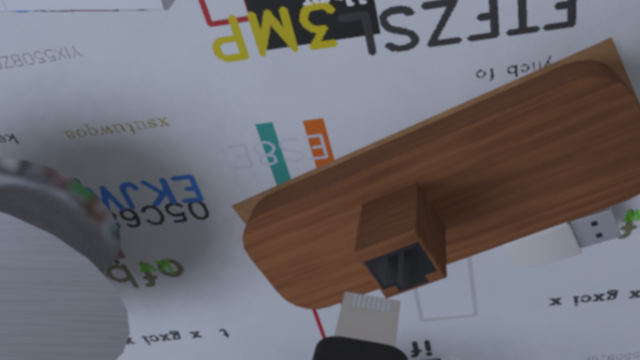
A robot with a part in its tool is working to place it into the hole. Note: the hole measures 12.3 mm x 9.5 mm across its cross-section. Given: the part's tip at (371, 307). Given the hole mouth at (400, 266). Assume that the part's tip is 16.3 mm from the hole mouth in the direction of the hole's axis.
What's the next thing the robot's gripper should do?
Swing the part's back end 2° to the right and 4° further from the camera, pivoting on its leading end. Turn it 35° anticlockwise, as seen from its back end. Shift the part 5.5 mm to the right and 2.9 mm further from the camera. Then slide it straight in.
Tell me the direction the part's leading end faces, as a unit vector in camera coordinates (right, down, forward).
[0.13, -0.38, 0.92]
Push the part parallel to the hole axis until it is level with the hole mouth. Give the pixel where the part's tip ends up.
(377, 254)
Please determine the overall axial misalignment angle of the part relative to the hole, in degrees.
4
